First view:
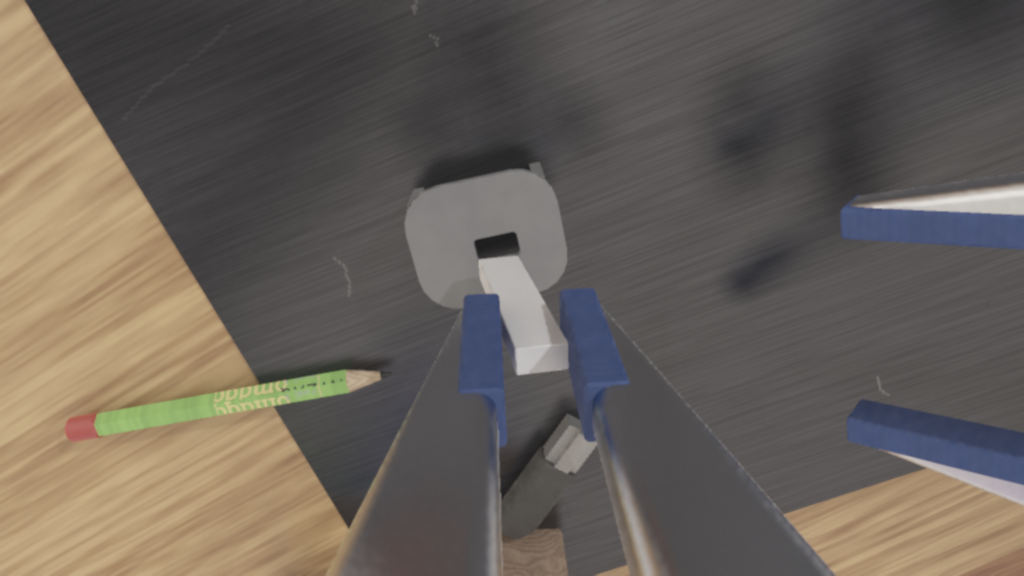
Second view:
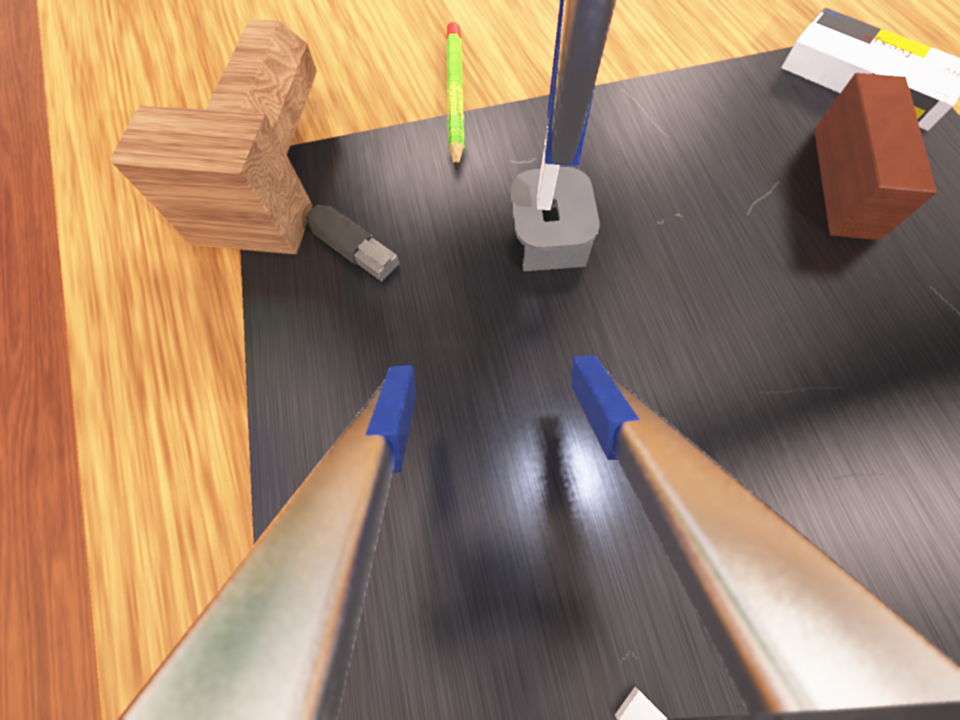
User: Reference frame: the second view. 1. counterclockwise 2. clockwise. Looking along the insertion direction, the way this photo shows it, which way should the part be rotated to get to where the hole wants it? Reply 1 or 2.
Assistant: 1

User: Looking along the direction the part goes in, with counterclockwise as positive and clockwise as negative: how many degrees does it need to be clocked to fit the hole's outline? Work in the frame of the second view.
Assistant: 10°

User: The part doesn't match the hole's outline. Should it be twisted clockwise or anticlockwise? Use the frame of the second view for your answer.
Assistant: anticlockwise

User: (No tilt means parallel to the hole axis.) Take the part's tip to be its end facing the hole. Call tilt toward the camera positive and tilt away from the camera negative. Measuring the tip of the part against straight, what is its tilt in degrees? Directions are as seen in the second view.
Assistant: -8°

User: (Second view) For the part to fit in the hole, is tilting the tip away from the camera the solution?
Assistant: No

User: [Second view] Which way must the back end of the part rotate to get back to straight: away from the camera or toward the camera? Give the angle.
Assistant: Away from the camera, 8°

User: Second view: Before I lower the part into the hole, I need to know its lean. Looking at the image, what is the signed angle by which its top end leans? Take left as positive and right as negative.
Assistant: -2°

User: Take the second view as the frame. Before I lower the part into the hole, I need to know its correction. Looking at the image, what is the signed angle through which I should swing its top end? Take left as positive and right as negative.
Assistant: 2°

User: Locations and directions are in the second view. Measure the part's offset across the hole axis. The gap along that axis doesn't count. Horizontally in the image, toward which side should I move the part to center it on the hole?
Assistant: The right.

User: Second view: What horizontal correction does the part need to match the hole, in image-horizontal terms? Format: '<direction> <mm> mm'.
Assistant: right 3.1 mm
